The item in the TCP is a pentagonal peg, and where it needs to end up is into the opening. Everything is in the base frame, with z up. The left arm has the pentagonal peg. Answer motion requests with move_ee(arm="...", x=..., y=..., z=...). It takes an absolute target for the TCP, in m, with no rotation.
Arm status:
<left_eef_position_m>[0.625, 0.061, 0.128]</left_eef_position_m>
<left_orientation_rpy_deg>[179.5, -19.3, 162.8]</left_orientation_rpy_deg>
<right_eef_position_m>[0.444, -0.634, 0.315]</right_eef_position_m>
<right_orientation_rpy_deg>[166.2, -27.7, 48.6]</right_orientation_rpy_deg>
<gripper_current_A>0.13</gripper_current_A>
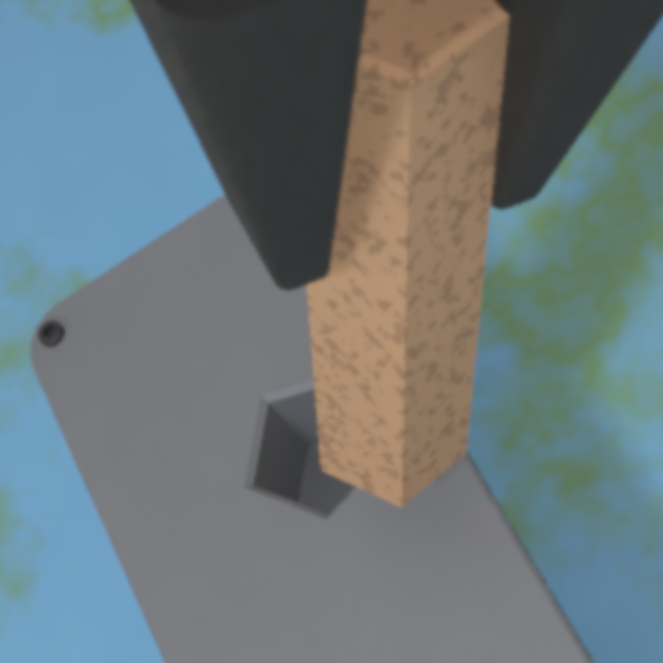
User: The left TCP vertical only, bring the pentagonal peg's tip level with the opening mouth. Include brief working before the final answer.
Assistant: Now at [0.625, 0.061, 0.128]
Move by [0.000, 0.000, -0.008]
x: 0.625 + 0.000 = 0.625
y: 0.061 + 0.000 = 0.061
z: 0.128 - 0.008 = 0.120
Answer: move_ee(arm="left", x=0.625, y=0.061, z=0.120)

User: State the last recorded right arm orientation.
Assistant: [166.2, -27.7, 48.6]
